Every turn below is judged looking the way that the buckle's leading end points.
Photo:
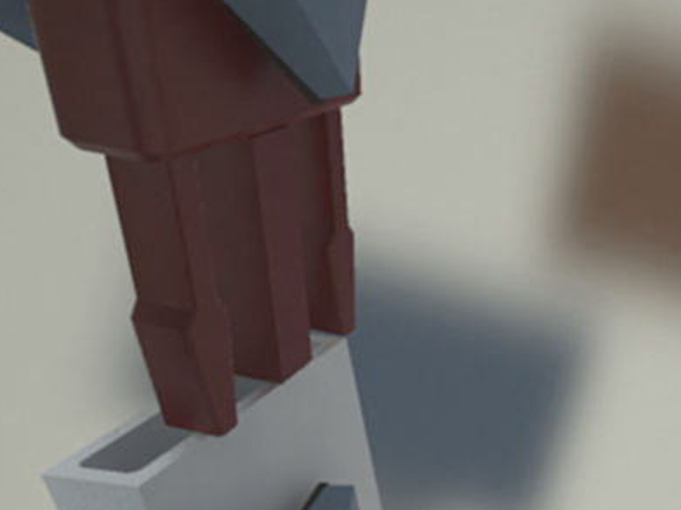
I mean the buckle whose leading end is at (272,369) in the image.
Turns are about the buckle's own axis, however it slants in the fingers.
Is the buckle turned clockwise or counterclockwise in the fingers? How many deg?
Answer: Counterclockwise, 3 deg
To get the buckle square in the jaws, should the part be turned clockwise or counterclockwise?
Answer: Clockwise
